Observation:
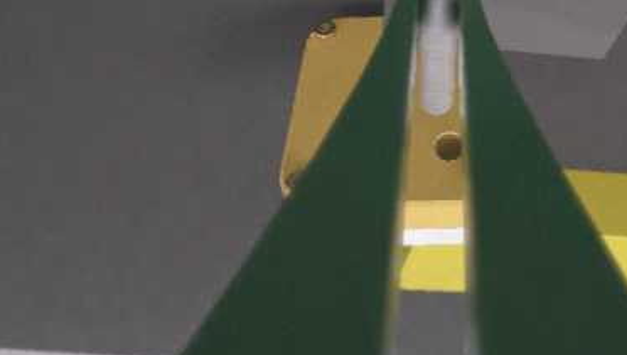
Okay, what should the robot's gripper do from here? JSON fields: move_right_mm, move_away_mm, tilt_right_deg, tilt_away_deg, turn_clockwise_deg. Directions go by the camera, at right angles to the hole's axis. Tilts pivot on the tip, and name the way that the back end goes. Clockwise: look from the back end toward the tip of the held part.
{"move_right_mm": 1.0, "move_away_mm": 3.6, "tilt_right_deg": -6, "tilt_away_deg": 1, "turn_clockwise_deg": 0}
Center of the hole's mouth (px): (449, 146)
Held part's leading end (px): (436, 100)
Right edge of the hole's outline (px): (463, 143)
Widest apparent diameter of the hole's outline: 29 px
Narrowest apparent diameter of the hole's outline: 26 px
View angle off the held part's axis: 30 degrees
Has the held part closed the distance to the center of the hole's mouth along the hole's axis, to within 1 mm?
No
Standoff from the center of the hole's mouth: 28 mm
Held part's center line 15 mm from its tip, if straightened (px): (429, 56)
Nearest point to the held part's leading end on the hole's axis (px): (439, 83)
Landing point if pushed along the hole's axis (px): (447, 161)
